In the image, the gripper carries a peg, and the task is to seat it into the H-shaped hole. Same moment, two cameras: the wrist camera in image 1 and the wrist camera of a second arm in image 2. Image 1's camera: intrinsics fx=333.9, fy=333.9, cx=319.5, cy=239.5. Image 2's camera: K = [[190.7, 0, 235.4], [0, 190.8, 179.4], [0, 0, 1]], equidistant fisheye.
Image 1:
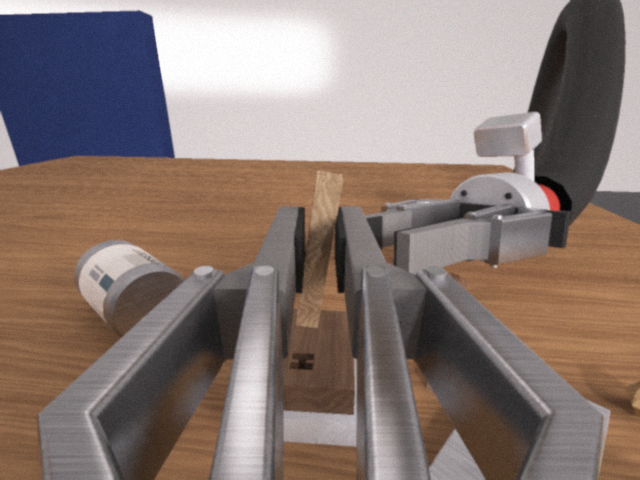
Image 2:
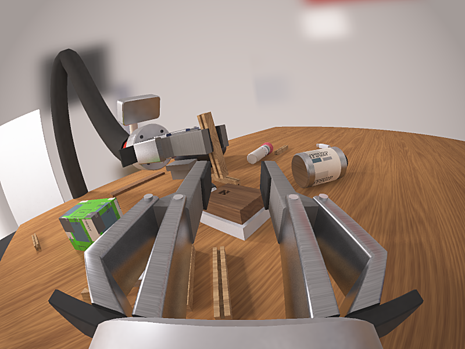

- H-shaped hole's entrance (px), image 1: (301, 360)
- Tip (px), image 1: (307, 319)
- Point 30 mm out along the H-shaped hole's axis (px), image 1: (300, 305)
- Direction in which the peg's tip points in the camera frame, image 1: [-0.14, 0.91, 0.39]
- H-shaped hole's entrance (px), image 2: (224, 191)
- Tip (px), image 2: (222, 176)
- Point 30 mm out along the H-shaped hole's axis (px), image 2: (219, 165)
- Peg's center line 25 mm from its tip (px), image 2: (215, 154)
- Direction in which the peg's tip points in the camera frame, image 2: [0.24, 0.87, 0.44]
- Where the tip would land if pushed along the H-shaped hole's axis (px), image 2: (225, 193)
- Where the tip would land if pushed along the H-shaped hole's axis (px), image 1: (307, 354)

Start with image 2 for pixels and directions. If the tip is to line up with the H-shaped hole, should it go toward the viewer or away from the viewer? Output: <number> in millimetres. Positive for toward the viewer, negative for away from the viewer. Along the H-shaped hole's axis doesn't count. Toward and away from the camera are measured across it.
-4

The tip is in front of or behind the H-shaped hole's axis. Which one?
In front

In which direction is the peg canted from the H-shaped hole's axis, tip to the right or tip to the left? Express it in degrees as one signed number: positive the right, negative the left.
6

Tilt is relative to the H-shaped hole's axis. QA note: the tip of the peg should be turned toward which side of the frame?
Left

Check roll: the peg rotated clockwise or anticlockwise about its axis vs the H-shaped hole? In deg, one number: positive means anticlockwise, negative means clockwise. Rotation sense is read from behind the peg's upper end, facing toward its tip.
4

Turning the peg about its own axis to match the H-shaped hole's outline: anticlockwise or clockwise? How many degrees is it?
4° clockwise

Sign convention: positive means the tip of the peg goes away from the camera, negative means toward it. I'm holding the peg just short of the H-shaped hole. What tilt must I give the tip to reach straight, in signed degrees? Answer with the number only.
-5

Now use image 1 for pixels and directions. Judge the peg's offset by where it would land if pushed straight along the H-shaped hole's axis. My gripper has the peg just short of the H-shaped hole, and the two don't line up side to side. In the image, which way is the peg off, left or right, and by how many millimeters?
Right, 3 mm

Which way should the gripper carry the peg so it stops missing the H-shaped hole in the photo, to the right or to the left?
It should carry it to the left.
